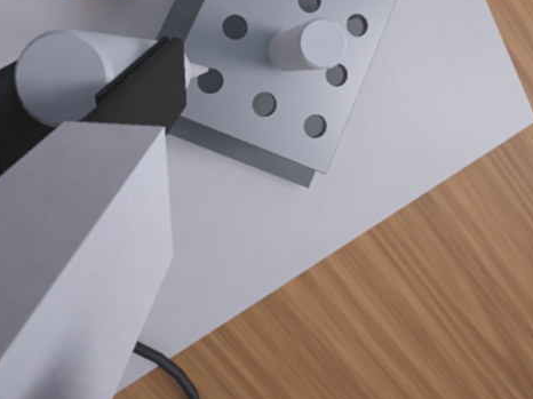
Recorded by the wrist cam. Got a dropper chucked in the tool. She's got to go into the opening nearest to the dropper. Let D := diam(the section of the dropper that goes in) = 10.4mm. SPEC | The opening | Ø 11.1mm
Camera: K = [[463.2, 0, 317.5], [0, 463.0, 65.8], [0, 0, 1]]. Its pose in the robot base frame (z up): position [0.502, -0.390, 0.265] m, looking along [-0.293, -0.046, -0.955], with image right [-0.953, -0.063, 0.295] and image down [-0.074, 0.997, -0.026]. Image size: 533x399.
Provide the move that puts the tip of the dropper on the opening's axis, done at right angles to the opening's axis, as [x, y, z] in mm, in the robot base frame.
[-2.8, 4.6, 0.0]

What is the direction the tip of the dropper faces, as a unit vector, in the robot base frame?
[-0.29, -0.05, -0.96]

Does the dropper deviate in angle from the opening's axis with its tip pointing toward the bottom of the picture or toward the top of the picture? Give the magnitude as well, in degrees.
Up, 2 degrees

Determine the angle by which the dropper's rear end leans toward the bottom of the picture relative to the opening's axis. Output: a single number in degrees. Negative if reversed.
2

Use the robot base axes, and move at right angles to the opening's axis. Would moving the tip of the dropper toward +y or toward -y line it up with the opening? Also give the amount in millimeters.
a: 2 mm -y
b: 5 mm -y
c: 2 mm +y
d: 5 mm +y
d

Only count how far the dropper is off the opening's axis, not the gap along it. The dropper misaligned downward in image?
No

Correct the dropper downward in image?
Yes

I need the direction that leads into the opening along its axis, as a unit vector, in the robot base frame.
[0.00, 0.00, -1.00]

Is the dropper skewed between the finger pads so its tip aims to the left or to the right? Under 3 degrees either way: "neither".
neither

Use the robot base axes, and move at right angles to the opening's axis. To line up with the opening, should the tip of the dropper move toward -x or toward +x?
-x
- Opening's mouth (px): [210, 81]
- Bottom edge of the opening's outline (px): [210, 93]
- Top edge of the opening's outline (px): [210, 68]
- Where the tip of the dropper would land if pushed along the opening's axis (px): [204, 69]
